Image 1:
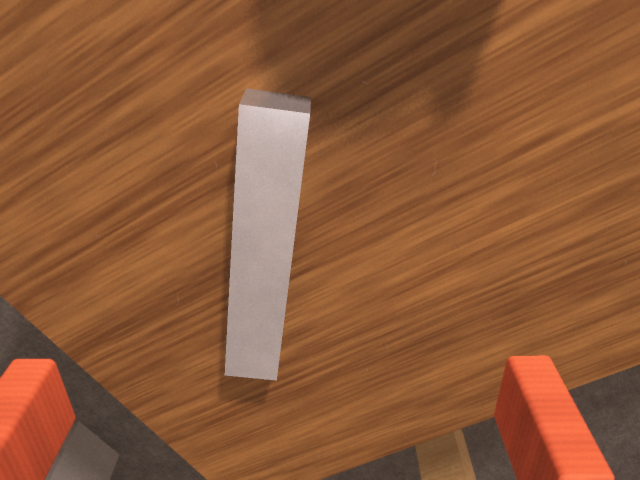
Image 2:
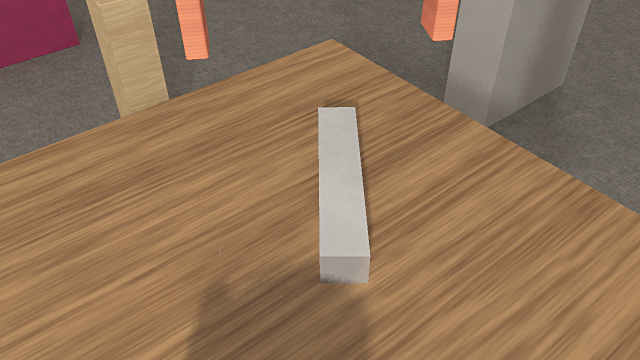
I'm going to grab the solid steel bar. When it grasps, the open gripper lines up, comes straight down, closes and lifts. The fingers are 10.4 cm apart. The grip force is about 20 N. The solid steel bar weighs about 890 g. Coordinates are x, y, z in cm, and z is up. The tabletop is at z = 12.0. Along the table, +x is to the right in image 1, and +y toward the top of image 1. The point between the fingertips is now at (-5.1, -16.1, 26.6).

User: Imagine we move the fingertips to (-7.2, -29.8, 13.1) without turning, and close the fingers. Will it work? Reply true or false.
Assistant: false

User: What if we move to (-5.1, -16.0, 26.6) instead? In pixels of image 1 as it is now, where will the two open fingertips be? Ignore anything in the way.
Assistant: (65, 385) and (500, 382)
